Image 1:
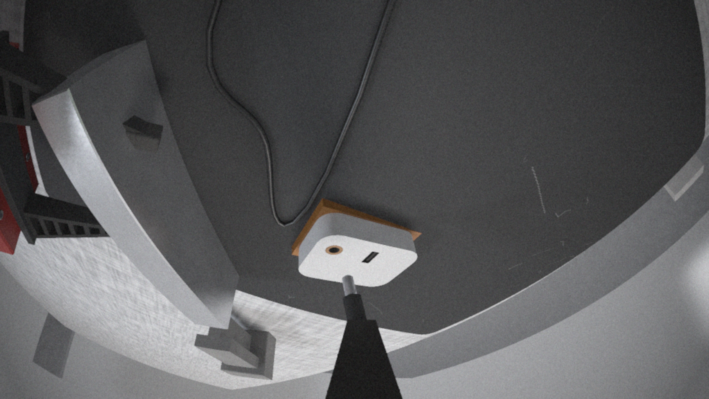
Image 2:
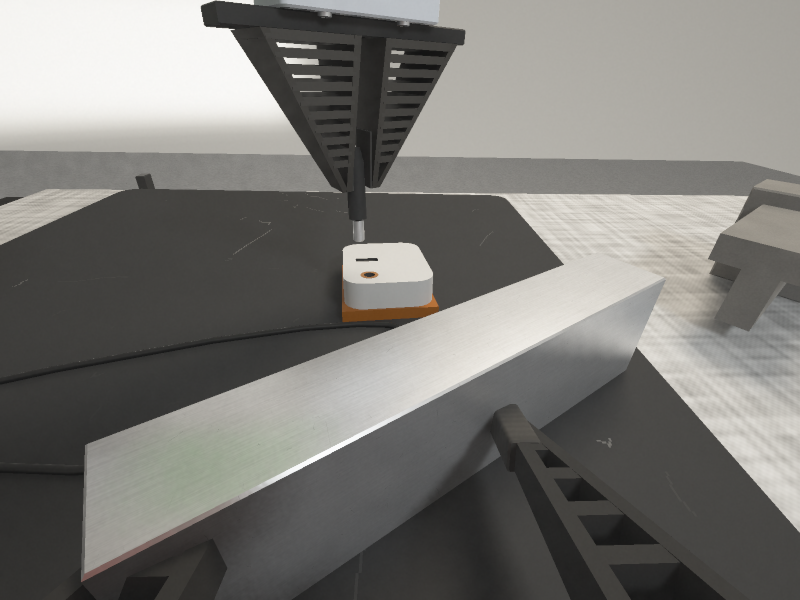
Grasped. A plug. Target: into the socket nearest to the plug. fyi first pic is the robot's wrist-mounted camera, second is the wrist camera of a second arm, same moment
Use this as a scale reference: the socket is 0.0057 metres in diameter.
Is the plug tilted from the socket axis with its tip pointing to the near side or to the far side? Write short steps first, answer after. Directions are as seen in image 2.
If it were straight, the plug would be seen about 72° from end-on
It's seen about 79° from end-on
Its back end leans 79 - 72 = 7° to the far side, so its tip points to the near side
So: near side
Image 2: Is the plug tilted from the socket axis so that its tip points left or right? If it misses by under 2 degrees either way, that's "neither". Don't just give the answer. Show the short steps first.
Tip at (359, 241)
30 mm back along its center line: (355, 178)
If it were straight, that would be at (356, 178)
The difference has a component of 1.5 px left
At about 2.15 px/mm, that's 1.5 / 2.15 = 0.7 mm
Its back end leans asin(0.7 / 30) = 1° that way, so its tip points right
So: neither
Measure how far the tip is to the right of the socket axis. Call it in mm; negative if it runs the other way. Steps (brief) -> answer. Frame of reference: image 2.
Tip at (359, 241), socket at (369, 274)
Gap along the axis ≈ 16.8 mm
Pushed straight in, it lands at (360, 272)
Its miss has a component of 8.8 px left
Scale that way ≈ 1.95 px/mm
Offset = 8.8 / 1.95 = 4.5 mm
So: -4.5
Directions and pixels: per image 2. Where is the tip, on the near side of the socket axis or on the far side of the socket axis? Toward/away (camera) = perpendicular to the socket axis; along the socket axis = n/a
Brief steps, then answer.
Image 2: tip at (359, 241), socket at (369, 274)
Image 1: tip at (347, 276), socket at (334, 250)
Let g be the gap along the axis, d the offset away from image 2's camera, and s the offset to the right in image 2
s ≈ -4.5 mm
In image 2 it looks 16.9 mm out along the axis: 0.92 g + 0.39 d = 16.9
In image 1 it looks 5.4 mm across the axis (right is positive): 0.87 d - 0.49 s = 5.4
Solving: g = 16.8 mm, d = 3.7 mm
So: far side
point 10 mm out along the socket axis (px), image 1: (335, 266)
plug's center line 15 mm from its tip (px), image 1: (353, 305)
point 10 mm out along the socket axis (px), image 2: (368, 256)
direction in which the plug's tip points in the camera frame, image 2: [0.02, 0.94, 0.34]
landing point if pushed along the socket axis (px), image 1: (344, 247)
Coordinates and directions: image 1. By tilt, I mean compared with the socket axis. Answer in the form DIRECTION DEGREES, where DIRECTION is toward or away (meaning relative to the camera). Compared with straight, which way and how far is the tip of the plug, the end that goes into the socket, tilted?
toward 2
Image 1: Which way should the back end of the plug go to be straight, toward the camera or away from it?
Toward the camera, by 2°.
